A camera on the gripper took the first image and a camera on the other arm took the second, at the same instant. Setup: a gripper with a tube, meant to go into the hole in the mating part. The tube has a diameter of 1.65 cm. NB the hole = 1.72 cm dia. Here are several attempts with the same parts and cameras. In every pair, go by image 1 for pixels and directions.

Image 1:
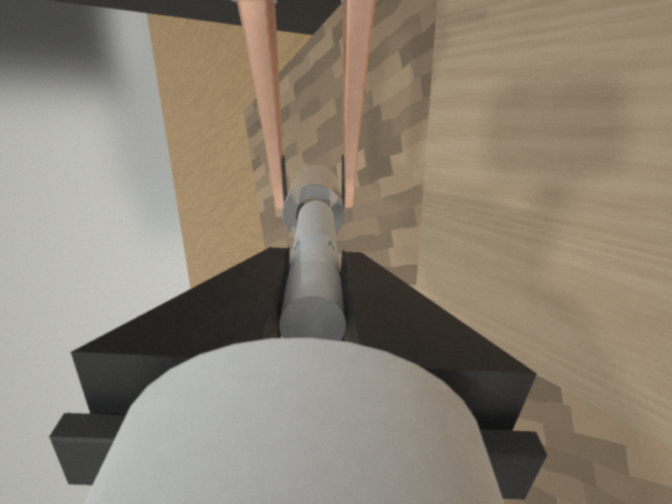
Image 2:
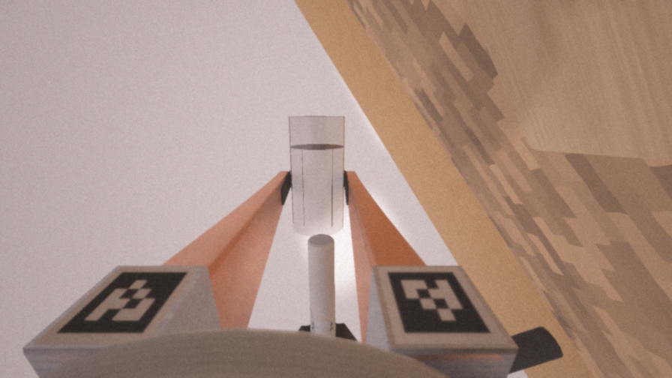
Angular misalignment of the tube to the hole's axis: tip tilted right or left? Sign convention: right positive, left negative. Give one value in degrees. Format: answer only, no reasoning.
-0.6
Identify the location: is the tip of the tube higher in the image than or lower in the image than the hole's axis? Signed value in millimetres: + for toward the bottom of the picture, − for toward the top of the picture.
-1.1

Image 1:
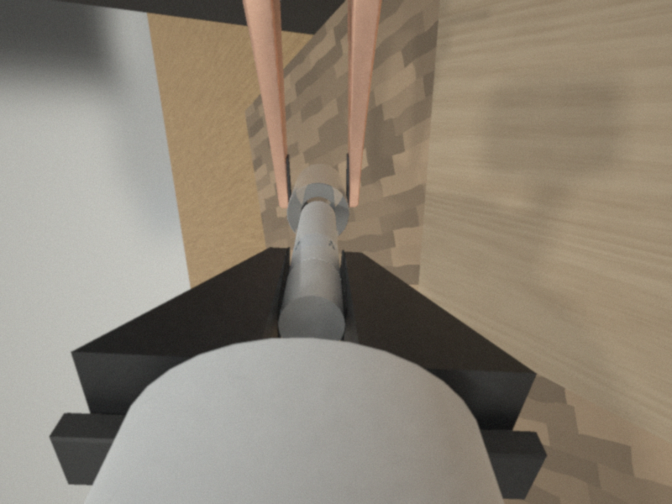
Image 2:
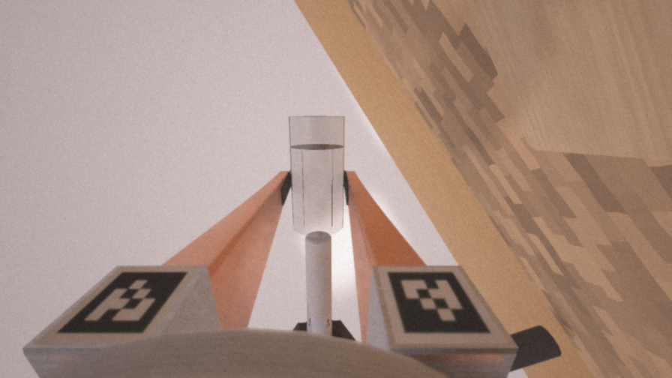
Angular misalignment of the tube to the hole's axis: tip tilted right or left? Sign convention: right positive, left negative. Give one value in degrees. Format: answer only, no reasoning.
0.0
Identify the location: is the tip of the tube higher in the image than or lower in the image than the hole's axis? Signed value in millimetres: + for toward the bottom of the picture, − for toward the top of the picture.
0.0
